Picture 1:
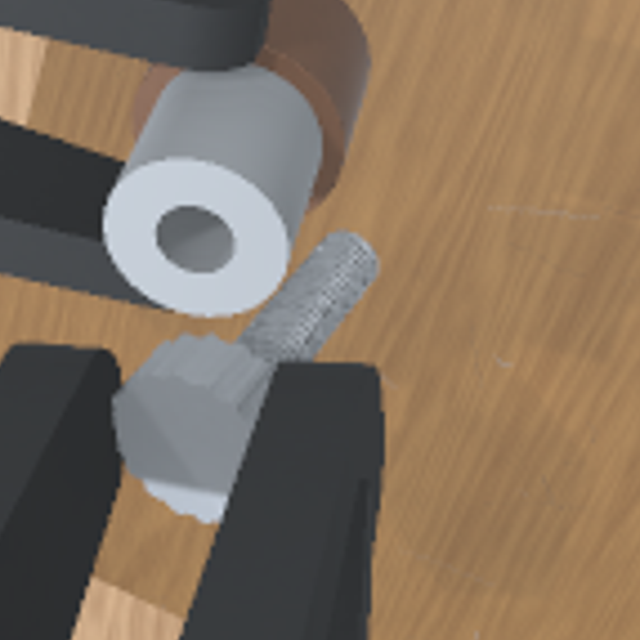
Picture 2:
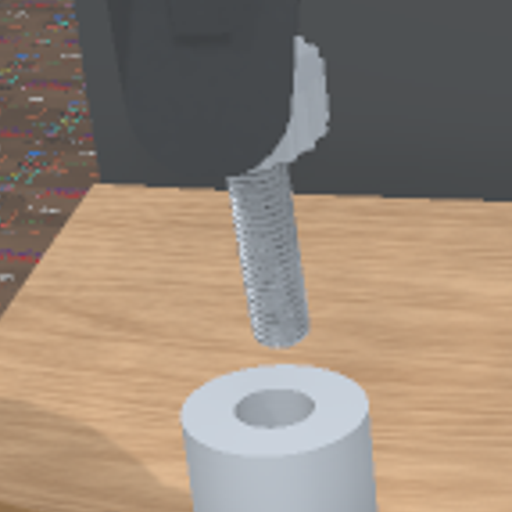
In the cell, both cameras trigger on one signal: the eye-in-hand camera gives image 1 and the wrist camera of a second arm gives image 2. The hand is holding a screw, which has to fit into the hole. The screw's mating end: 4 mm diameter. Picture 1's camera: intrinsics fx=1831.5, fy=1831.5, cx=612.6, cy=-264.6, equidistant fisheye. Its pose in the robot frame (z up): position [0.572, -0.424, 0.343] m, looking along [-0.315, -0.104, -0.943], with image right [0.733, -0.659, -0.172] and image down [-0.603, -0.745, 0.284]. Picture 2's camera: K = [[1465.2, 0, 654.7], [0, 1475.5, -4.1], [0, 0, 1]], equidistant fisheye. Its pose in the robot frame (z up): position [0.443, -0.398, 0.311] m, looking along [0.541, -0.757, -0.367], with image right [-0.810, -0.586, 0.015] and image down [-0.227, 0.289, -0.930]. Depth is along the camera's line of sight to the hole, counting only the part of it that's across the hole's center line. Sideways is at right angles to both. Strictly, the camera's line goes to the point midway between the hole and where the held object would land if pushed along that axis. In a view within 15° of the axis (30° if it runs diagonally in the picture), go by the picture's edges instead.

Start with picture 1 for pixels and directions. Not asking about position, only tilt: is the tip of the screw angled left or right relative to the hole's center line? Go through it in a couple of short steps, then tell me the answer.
Tip at (349, 257)
20 mm back along its center line: (191, 449)
If it were straight, that would be at (291, 477)
The difference has a component of 102.8 px left
At about 19.86 px/mm, that's 102.8 / 19.86 = 5.2 mm
Its back end leans asin(5.2 / 20) = 15° that way, so its tip points right
Answer: Right
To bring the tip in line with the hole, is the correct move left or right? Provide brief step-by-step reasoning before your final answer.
Tip at (349, 257), hole at (195, 240)
Gap along the axis ≈ 0.6 mm
Pushed straight in, it lands at (351, 251)
Its miss has a component of 152.0 px right
Scale that way ≈ 16.72 px/mm
Offset = 152.0 / 16.72 = 9.1 mm
Answer: Left
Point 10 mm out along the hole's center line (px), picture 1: (155, 337)
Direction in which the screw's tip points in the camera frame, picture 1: [0.29, -0.26, 0.92]
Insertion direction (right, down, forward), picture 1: [0.03, -0.31, 0.95]
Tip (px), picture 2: (281, 330)
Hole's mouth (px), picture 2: (274, 408)
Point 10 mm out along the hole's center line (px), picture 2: (259, 256)
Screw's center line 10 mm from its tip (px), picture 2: (262, 208)
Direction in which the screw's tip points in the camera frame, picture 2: [-0.03, 0.88, 0.47]
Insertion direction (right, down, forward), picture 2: [-0.01, 0.97, 0.23]
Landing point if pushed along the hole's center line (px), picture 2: (282, 338)
